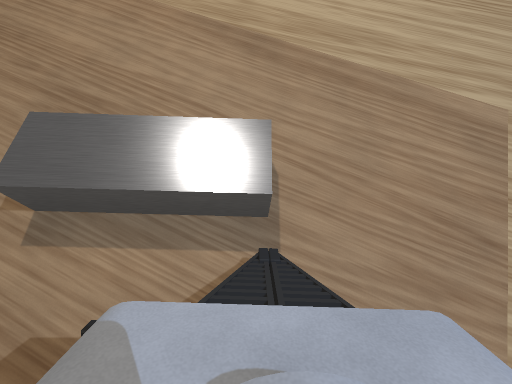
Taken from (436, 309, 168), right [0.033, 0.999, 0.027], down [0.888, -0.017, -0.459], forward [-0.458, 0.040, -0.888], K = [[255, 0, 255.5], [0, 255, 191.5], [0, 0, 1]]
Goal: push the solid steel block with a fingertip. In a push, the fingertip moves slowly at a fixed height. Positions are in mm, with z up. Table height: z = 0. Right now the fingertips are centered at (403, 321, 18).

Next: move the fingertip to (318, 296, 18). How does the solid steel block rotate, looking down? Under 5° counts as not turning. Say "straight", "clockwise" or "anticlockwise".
anticlockwise
